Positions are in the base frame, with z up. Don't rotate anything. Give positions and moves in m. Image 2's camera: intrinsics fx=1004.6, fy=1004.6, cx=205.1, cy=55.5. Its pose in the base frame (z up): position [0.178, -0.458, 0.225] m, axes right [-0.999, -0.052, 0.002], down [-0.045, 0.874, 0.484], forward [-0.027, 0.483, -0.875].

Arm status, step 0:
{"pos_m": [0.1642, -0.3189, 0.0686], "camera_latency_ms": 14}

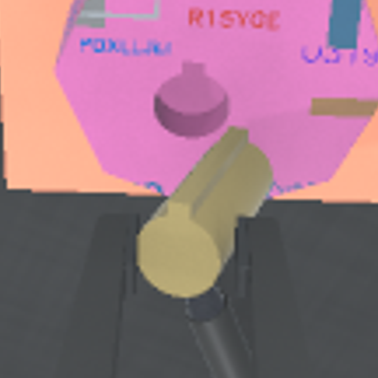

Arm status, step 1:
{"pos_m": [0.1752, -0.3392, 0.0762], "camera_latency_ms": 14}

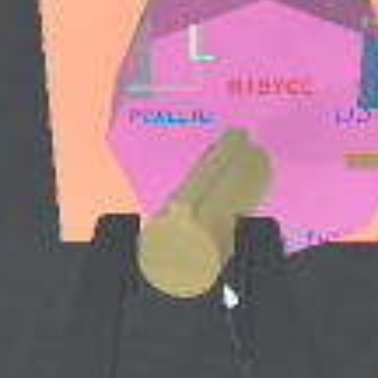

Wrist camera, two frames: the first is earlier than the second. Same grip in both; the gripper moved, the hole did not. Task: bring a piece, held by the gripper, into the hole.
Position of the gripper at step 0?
[0.1642, -0.3189, 0.0686]
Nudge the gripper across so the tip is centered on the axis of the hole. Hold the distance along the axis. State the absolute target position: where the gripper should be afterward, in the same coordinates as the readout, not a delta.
[0.1749, -0.3320, 0.0762]
